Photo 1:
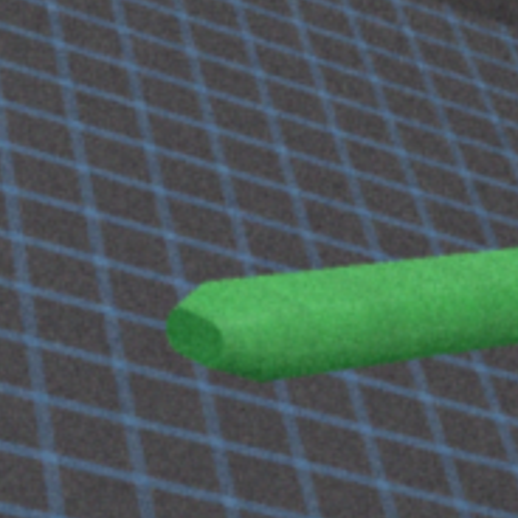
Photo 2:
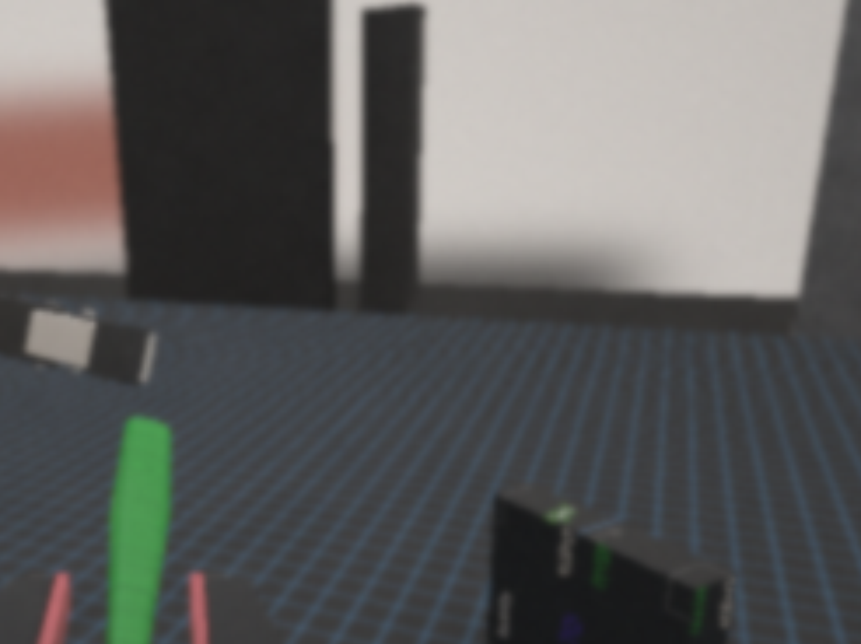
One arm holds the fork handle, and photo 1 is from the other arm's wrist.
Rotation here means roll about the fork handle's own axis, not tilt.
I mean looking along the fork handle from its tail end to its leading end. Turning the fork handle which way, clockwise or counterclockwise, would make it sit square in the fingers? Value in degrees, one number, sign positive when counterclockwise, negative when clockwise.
16

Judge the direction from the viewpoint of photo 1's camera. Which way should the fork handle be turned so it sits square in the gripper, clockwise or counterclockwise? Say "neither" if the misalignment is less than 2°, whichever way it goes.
clockwise
